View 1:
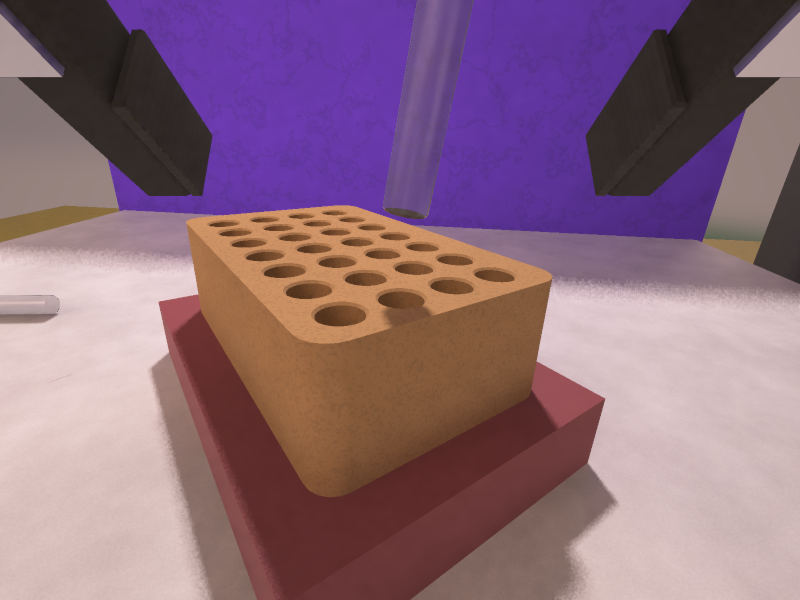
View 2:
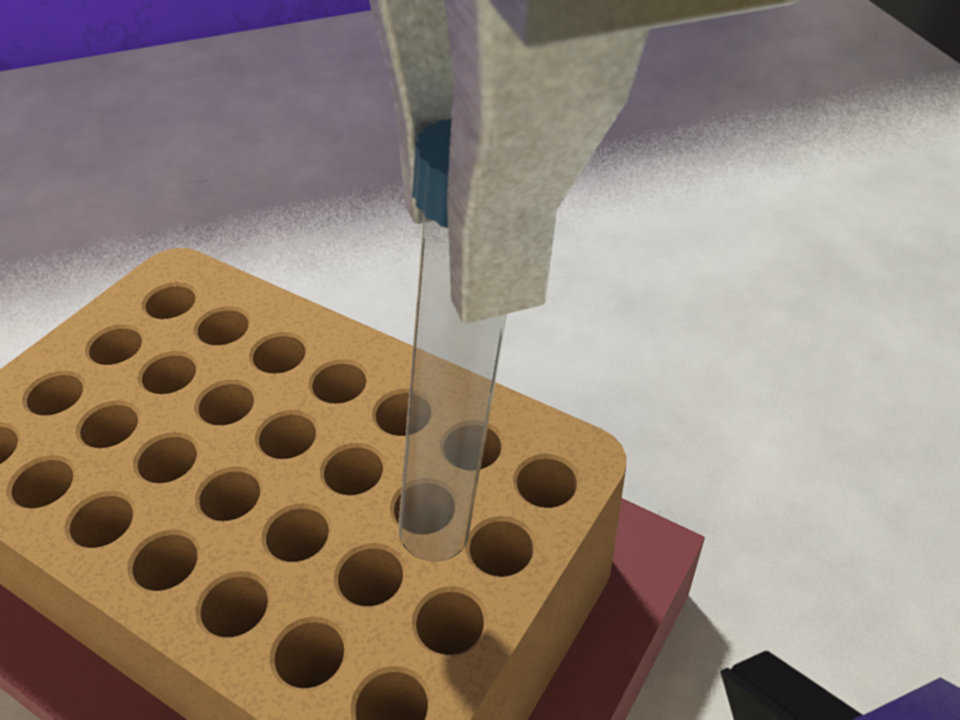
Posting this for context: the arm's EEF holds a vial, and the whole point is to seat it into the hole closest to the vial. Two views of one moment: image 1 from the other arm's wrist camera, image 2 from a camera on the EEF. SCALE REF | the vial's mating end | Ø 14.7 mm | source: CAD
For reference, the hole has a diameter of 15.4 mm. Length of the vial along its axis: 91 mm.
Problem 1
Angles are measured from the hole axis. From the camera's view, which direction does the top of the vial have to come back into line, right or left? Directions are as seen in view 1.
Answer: Left
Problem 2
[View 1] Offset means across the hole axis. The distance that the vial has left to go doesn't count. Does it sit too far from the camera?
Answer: Yes.
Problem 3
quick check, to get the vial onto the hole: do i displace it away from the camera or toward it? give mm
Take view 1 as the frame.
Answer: toward the camera, 6 mm
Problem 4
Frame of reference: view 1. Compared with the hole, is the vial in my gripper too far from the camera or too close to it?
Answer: It's too far from the camera.
